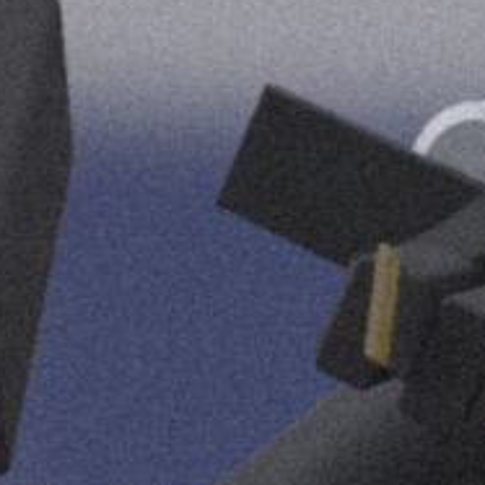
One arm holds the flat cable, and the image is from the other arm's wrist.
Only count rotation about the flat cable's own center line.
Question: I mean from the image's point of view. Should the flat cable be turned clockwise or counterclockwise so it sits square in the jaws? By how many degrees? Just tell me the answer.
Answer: 20° clockwise
